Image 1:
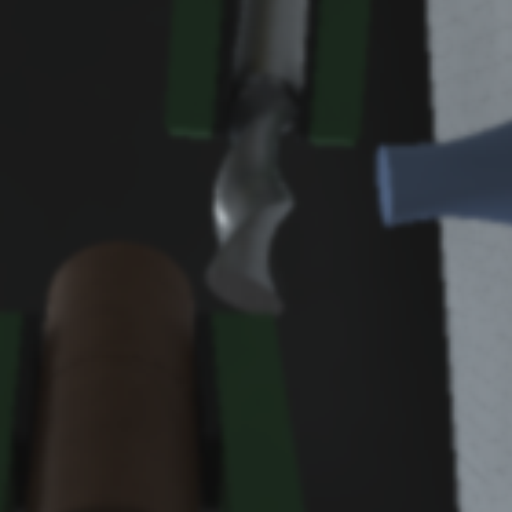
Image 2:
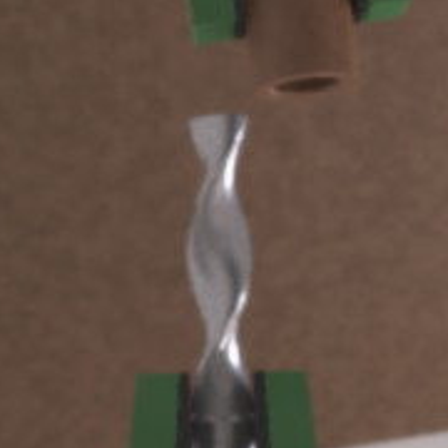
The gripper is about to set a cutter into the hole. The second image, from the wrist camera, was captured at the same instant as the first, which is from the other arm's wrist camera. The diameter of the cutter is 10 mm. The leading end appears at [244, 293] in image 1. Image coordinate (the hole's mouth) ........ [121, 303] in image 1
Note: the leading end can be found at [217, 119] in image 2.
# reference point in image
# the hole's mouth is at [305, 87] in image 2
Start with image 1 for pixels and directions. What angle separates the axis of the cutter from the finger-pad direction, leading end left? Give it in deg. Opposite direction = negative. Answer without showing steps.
0
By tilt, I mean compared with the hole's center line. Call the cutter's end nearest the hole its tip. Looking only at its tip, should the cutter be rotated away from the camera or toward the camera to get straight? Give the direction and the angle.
Toward the camera, 2°
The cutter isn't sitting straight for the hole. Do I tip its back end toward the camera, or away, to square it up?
Away
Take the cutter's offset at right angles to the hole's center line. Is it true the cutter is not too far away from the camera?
No
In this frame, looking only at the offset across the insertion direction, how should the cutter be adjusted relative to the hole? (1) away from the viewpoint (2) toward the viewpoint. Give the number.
2
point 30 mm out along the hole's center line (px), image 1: [125, 178]
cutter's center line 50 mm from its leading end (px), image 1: [265, 95]
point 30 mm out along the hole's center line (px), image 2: [328, 279]
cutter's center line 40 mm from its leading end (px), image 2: [221, 375]
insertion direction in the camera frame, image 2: [-0.12, -0.99, -0.05]
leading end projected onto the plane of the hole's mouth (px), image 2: [214, 98]
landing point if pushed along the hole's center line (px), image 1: [246, 308]
